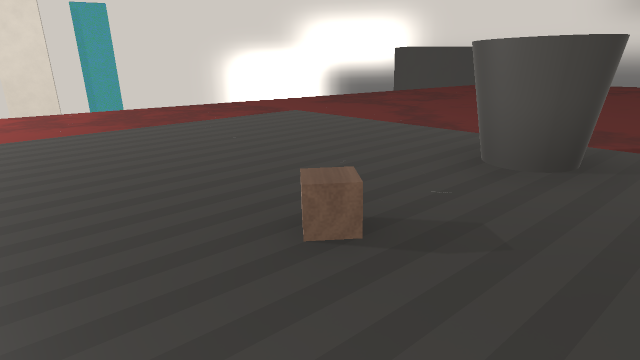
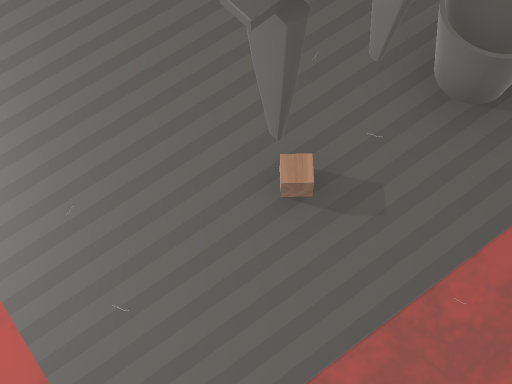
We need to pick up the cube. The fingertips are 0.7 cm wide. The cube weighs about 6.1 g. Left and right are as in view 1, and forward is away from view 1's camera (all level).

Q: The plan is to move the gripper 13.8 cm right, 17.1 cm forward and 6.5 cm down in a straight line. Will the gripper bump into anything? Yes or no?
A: Yes
